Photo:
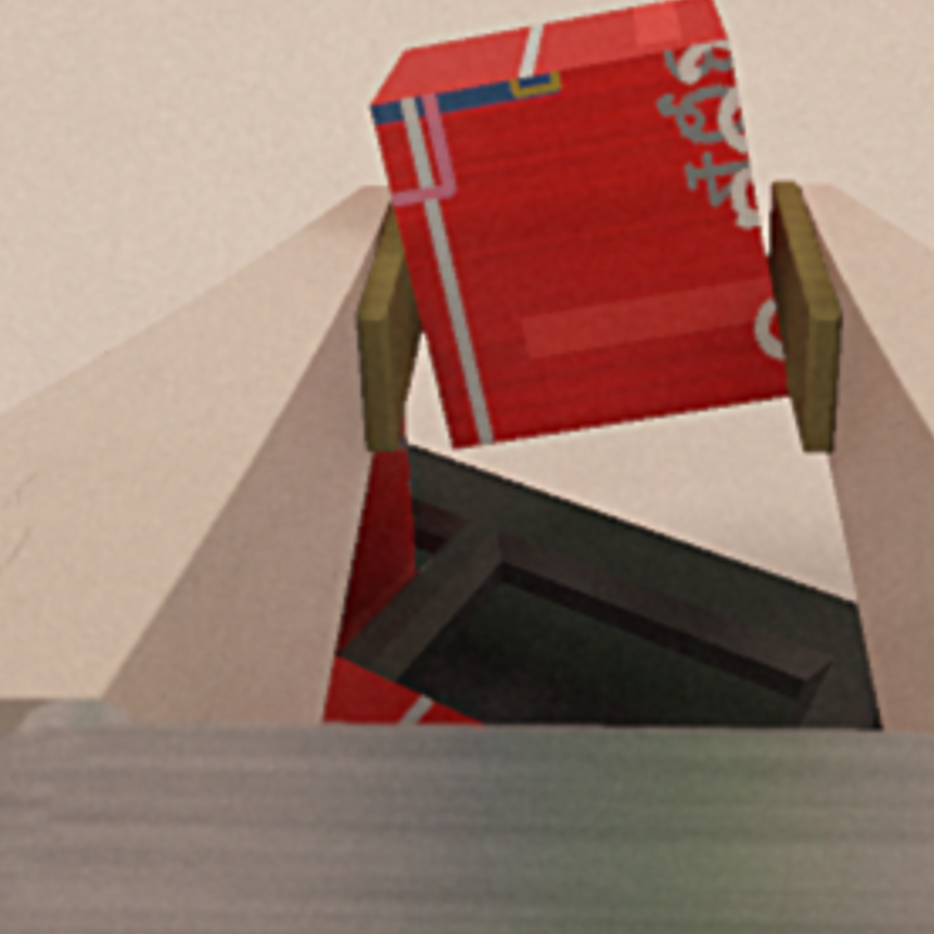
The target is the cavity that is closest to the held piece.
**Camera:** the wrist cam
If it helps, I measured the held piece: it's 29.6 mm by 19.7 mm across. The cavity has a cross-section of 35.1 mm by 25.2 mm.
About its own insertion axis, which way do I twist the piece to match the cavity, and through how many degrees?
Clockwise, through 28 degrees.
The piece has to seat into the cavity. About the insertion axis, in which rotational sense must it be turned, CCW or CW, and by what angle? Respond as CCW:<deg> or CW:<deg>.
CW:28
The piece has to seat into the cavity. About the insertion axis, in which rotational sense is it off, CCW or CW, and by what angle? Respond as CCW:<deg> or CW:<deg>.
CCW:28
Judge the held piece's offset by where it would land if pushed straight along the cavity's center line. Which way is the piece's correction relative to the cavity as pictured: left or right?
Left
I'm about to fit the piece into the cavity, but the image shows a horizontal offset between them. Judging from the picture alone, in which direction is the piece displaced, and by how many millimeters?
Right, 3.1 mm.
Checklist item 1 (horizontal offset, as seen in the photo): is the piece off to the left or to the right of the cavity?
Right
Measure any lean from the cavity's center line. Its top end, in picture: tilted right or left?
left
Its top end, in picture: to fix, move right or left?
right
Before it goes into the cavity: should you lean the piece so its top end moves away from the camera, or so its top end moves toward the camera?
toward
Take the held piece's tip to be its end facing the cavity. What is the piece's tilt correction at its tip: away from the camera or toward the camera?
The tip needs 5° away from the camera.
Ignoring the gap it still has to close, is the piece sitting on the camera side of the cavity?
No
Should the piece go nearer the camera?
Yes
